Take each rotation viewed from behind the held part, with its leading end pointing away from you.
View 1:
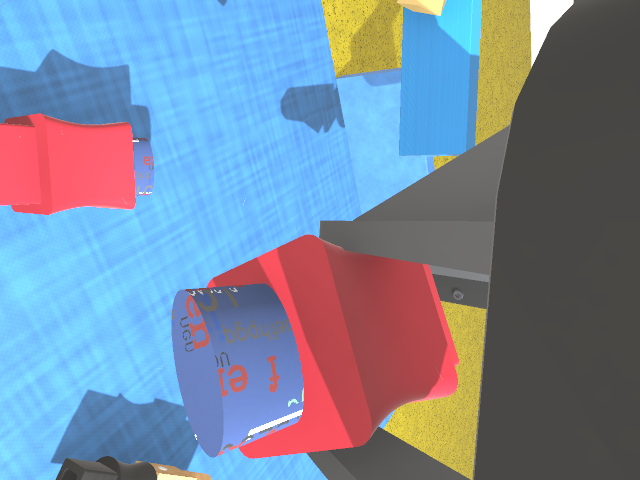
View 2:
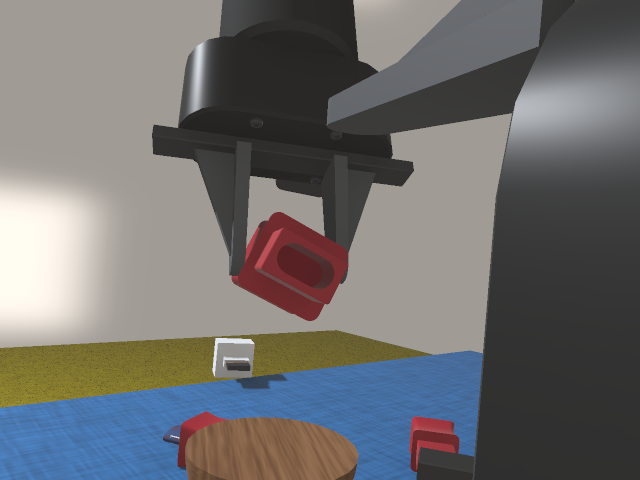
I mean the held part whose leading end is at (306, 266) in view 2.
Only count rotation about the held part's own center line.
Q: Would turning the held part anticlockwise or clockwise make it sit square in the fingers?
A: clockwise
